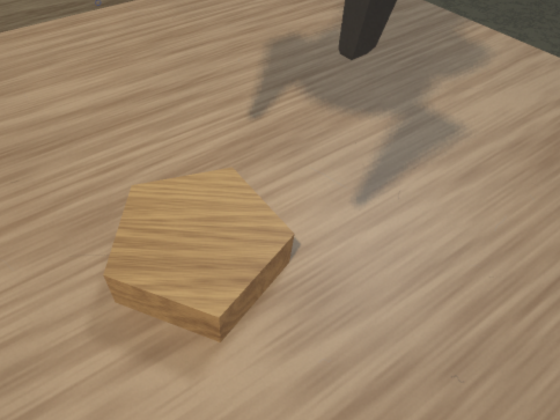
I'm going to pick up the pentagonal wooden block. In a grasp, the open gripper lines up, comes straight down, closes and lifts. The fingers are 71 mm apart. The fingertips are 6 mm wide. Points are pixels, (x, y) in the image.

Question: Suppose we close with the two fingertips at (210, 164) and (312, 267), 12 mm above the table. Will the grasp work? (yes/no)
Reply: yes
